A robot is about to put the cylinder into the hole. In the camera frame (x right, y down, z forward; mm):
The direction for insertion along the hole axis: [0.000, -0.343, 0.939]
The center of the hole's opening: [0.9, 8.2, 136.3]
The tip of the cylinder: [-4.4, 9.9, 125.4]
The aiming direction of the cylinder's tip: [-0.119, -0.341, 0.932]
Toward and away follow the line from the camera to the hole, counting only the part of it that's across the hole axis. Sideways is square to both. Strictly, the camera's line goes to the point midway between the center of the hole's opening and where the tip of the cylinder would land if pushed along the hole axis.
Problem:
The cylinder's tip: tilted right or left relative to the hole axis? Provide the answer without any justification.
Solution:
Left

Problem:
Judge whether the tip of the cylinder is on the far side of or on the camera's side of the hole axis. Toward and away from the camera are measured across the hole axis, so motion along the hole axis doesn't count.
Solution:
Camera's side

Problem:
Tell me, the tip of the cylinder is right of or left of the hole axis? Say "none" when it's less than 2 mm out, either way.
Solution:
Left
